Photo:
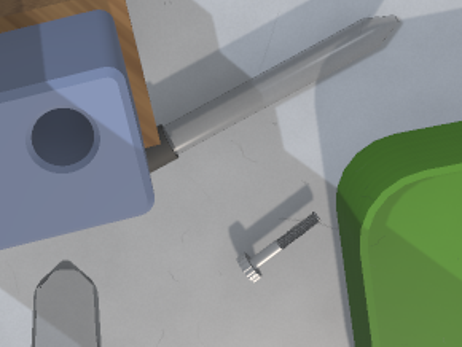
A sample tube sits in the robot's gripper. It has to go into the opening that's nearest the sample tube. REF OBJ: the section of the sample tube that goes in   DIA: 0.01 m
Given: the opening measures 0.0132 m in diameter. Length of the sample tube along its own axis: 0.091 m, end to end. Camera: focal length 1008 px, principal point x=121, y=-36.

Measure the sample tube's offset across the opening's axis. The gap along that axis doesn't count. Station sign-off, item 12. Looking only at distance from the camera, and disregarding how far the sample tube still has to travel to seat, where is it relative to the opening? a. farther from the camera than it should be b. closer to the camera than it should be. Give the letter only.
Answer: a
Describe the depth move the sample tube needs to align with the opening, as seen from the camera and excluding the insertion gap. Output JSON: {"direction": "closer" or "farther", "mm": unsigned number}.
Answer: {"direction": "closer", "mm": 1.0}
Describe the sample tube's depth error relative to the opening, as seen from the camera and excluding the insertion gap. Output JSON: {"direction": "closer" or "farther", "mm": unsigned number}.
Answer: {"direction": "farther", "mm": 1.0}
